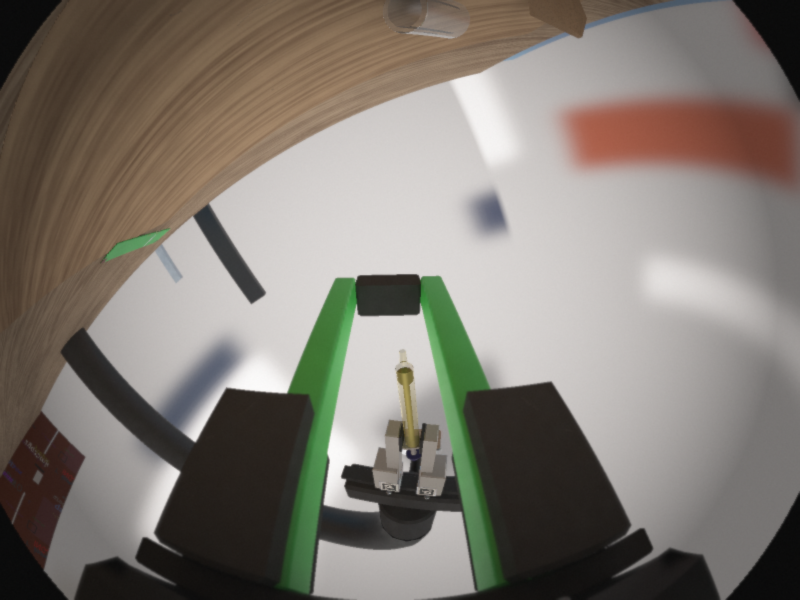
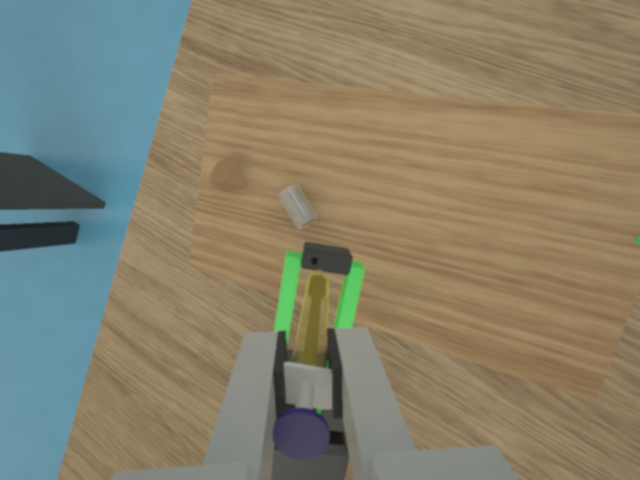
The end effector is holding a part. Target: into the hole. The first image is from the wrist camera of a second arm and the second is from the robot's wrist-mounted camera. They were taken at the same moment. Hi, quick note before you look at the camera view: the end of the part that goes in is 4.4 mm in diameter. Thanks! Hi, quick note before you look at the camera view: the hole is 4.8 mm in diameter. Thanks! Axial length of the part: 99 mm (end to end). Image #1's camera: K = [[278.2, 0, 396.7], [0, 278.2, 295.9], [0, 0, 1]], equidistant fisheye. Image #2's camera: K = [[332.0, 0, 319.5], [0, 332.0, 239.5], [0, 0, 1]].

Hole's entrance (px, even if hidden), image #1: (404, 310)
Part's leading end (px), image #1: (402, 351)
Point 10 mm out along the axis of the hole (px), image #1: (404, 328)
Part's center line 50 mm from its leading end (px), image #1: (409, 413)
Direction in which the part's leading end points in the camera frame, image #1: [-0.10, -0.91, -0.41]
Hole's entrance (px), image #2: (314, 261)
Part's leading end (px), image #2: (319, 272)
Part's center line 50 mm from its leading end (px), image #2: (313, 322)
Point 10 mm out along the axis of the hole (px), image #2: (315, 266)
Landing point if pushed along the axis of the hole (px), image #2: (316, 257)
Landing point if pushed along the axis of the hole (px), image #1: (402, 308)
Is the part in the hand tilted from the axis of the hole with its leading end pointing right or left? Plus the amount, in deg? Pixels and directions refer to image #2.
Right, 5°
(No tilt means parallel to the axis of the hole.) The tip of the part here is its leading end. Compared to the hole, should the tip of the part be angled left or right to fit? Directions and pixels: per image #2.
Left.
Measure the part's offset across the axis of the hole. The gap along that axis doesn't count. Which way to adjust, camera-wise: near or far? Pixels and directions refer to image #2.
Far.
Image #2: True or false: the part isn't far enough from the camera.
True
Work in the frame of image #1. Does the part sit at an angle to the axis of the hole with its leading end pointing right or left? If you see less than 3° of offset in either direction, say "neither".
Left
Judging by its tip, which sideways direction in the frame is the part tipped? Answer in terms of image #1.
Left
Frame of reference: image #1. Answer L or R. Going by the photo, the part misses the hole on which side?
L
